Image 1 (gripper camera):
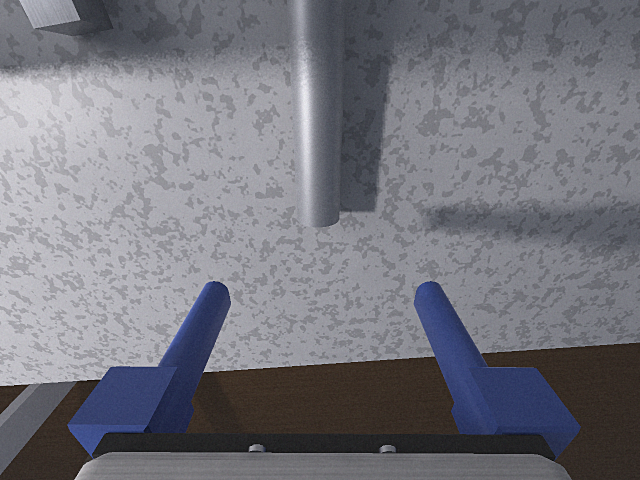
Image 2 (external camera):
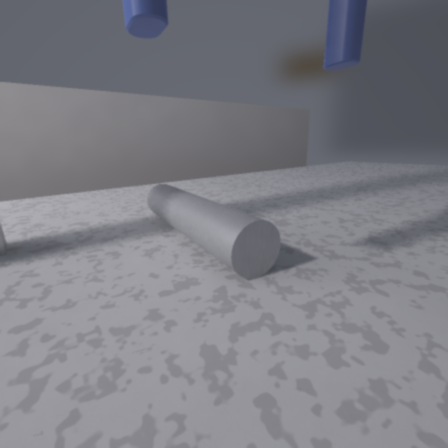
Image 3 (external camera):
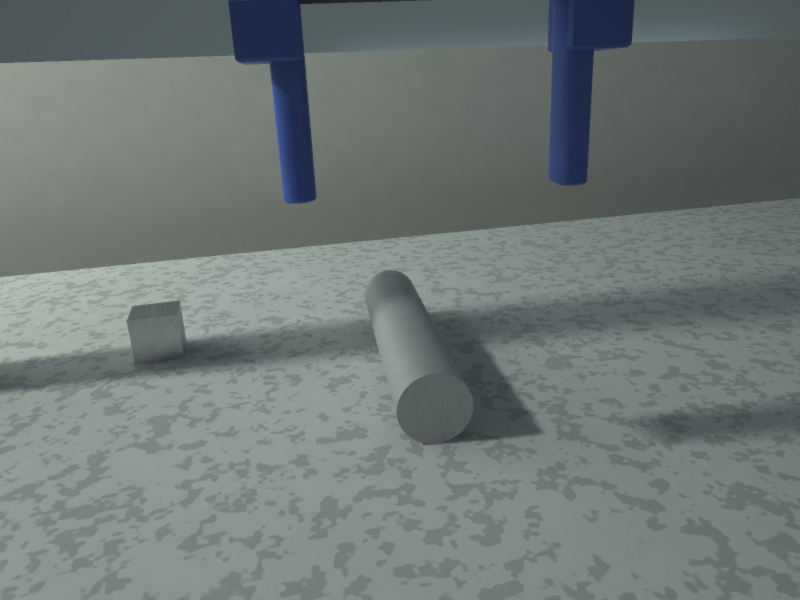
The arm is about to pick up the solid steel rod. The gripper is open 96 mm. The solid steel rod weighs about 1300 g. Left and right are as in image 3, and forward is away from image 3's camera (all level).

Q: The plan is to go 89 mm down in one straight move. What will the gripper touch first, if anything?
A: Nothing
